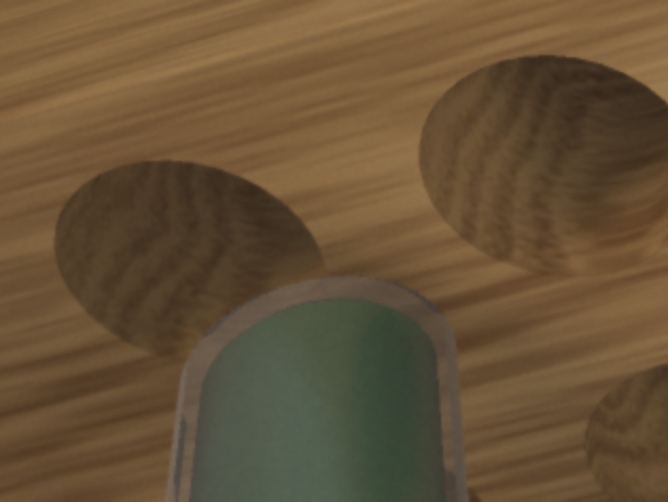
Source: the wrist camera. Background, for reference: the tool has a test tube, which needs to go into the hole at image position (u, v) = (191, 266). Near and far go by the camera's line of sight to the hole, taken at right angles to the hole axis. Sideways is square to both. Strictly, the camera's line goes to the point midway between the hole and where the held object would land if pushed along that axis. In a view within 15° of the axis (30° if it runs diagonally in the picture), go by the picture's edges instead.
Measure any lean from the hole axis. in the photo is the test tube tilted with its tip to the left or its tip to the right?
left

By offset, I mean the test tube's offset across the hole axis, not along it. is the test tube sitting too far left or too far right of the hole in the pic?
too far right

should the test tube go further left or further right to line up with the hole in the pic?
further left

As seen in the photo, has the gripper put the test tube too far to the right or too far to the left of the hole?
It has put it too far to the right.
